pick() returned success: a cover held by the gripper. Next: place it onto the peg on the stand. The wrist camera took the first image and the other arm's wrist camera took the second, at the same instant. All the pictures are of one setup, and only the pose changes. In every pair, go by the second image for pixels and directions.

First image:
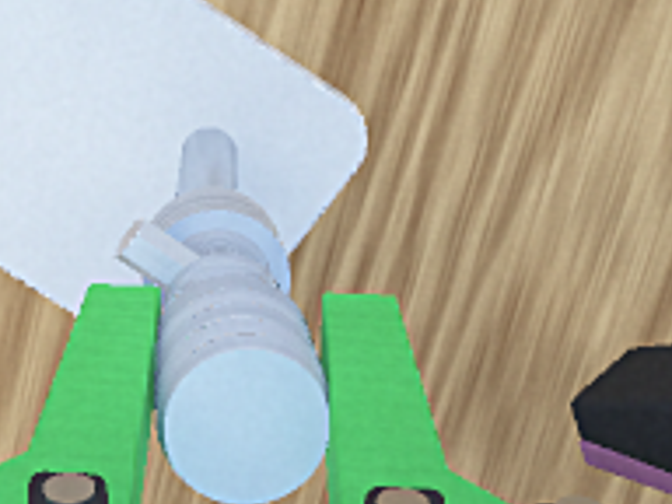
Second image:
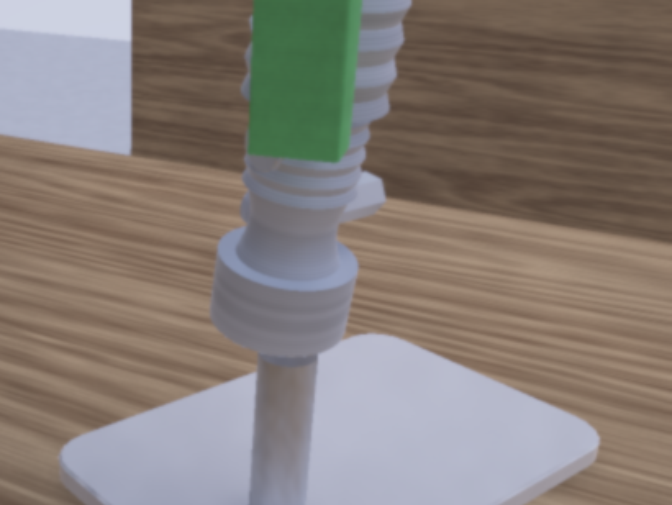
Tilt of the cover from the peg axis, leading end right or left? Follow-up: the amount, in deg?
5 degrees left
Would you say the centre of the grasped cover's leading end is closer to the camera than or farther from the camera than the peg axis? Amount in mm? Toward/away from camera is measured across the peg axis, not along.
1.1 mm closer
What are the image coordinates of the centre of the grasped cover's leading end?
(276, 320)
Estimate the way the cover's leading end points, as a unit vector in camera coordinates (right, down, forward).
[-0.08, 0.87, 0.48]
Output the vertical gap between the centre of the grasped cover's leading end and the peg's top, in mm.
5.6

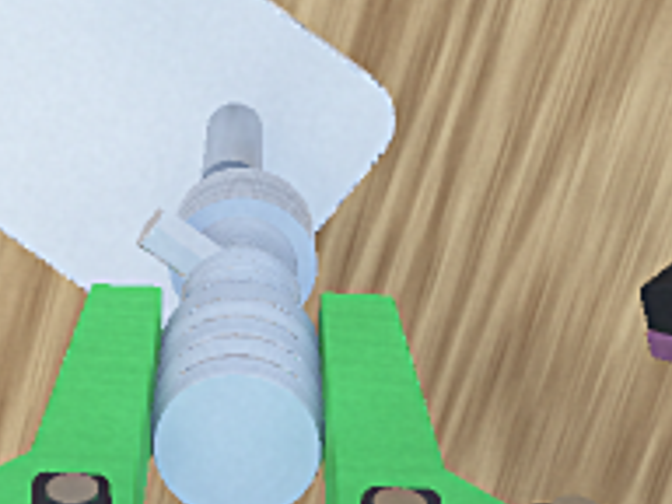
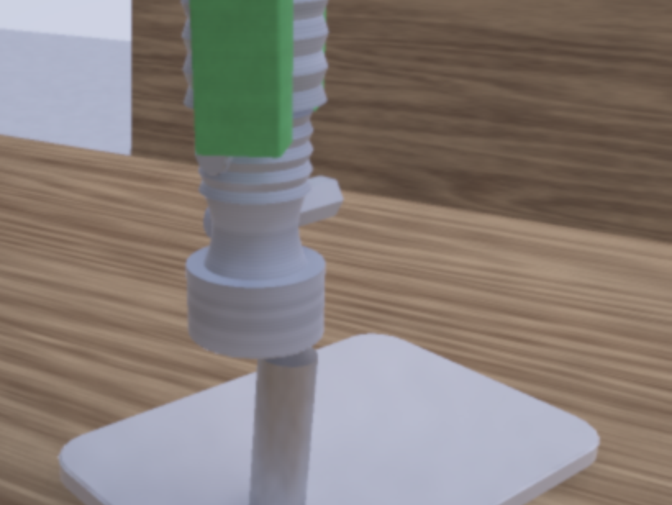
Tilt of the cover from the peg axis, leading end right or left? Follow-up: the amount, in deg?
3 degrees right
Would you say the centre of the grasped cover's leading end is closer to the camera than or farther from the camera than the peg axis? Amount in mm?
1.1 mm closer
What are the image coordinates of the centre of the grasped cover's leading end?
(255, 330)
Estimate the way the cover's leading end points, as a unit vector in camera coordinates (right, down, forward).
[0.04, 0.94, 0.35]
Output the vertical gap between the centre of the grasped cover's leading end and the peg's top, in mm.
3.7

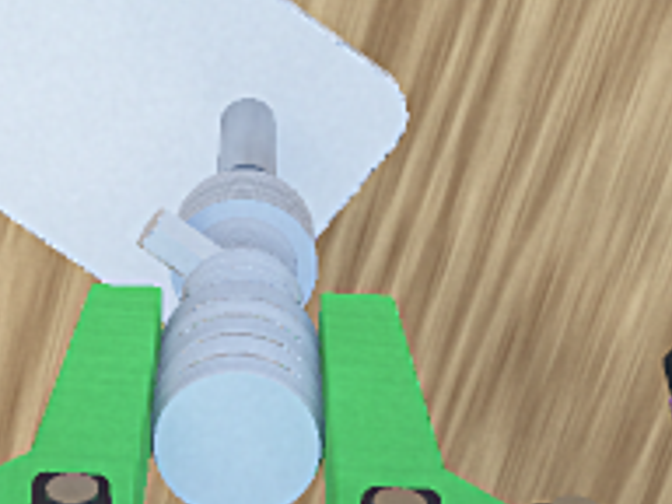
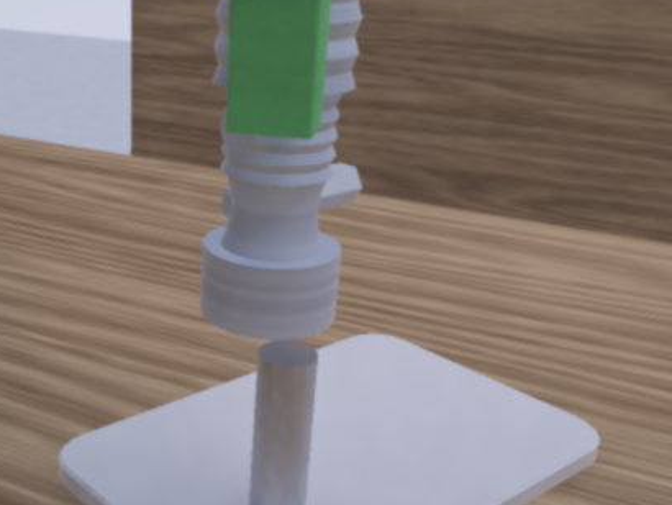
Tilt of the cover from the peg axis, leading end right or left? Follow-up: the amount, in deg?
1 degree left
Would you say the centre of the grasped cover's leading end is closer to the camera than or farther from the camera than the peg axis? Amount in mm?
0.7 mm farther
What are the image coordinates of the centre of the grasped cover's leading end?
(266, 312)
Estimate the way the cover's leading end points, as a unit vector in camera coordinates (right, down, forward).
[-0.02, 0.93, 0.36]
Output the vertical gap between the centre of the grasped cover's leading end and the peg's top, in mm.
5.9

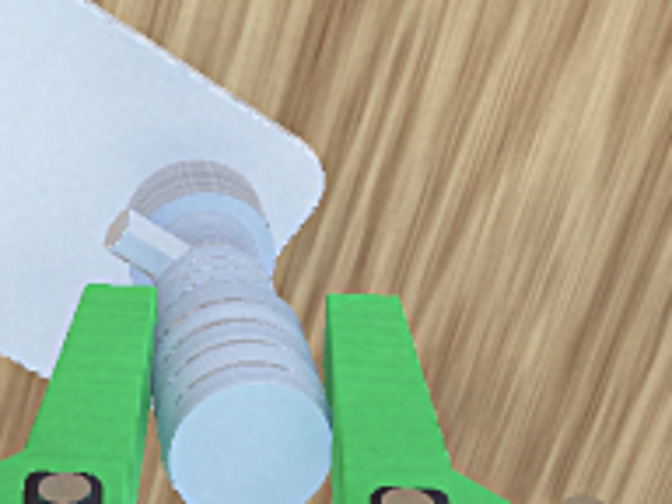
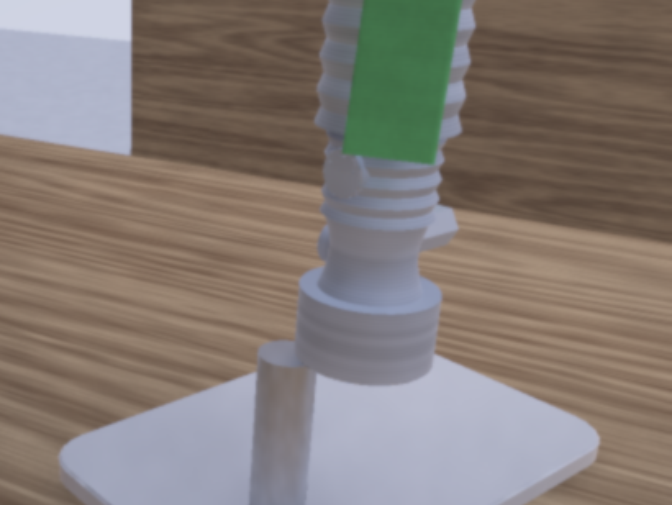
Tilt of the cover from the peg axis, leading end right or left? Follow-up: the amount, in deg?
0 degrees
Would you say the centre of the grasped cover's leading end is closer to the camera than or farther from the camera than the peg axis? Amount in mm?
0.9 mm closer
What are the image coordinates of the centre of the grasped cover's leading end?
(362, 355)
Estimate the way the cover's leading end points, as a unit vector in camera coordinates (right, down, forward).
[-0.02, 0.94, 0.35]
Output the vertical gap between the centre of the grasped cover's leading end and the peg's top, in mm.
1.2

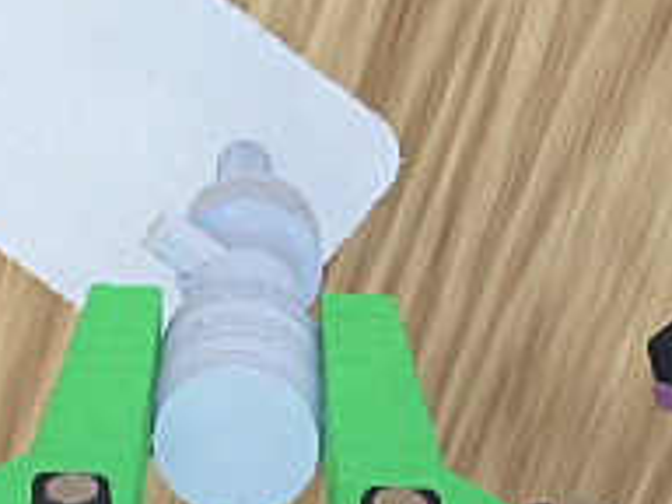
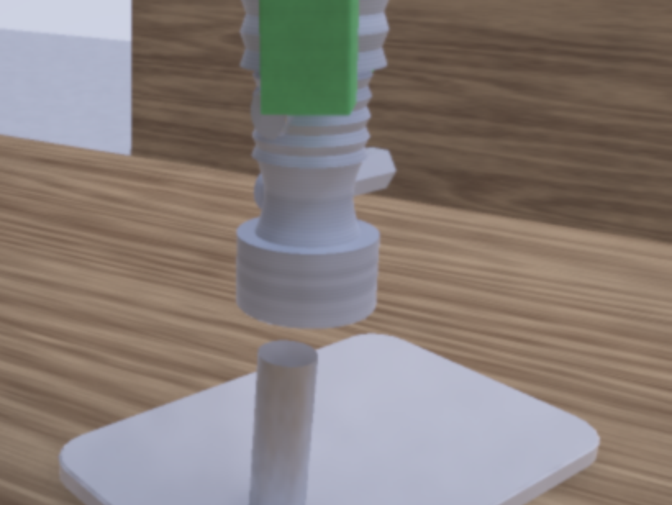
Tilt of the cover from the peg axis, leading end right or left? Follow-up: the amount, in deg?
2 degrees right
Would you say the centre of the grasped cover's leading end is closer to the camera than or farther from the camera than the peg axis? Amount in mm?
1.4 mm closer
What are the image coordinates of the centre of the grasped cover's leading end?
(305, 303)
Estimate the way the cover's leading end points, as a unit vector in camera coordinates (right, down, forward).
[0.03, 0.94, 0.33]
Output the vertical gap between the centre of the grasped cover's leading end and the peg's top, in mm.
8.6
